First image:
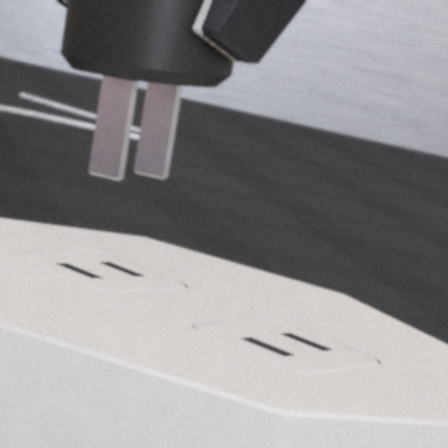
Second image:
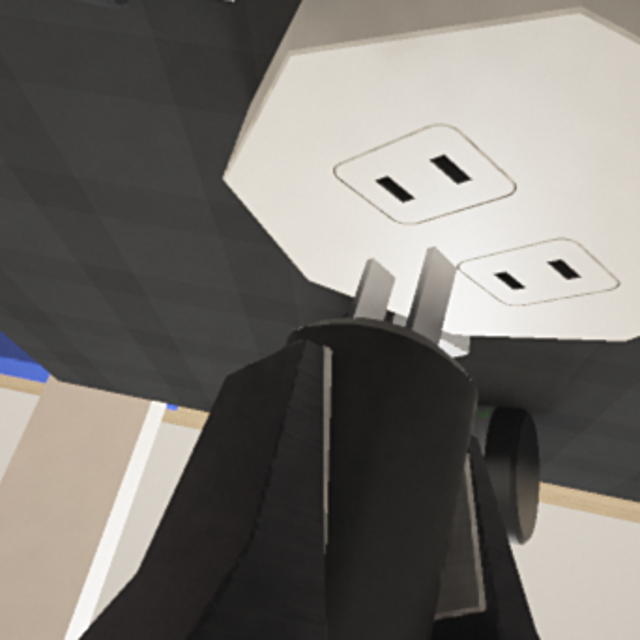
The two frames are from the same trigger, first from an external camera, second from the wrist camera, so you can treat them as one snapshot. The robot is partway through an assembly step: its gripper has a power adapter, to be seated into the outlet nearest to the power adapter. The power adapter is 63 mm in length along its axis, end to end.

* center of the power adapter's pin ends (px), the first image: x=128, y=176
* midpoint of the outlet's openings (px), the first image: x=101, y=269
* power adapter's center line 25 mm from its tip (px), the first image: x=151, y=28
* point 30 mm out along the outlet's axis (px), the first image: x=145, y=100
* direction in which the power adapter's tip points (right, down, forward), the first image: [-0.12, 0.96, 0.26]
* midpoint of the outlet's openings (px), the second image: x=422, y=180
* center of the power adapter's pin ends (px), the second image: x=411, y=261
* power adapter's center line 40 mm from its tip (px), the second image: x=336, y=519
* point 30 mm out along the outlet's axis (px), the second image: x=394, y=337
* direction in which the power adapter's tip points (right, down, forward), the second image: [0.29, -0.78, 0.56]
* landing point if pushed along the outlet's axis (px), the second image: x=425, y=178
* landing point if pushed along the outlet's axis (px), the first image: x=103, y=269
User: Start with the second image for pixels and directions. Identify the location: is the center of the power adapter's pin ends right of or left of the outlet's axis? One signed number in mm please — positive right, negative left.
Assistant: 1
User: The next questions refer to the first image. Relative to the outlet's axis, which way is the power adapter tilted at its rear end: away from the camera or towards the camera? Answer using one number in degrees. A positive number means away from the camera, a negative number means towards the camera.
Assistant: 1
